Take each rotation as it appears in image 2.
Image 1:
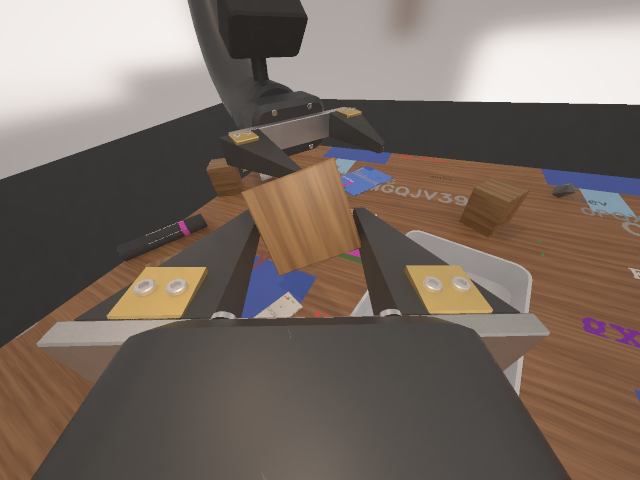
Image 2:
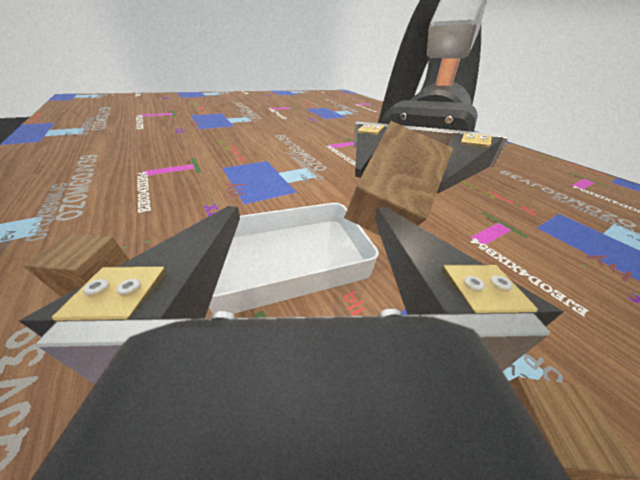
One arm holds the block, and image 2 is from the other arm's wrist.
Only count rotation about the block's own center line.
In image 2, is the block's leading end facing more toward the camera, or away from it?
toward
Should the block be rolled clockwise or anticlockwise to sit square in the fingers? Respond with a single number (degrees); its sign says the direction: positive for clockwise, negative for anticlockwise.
-20
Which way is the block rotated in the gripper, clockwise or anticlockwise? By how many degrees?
20° clockwise
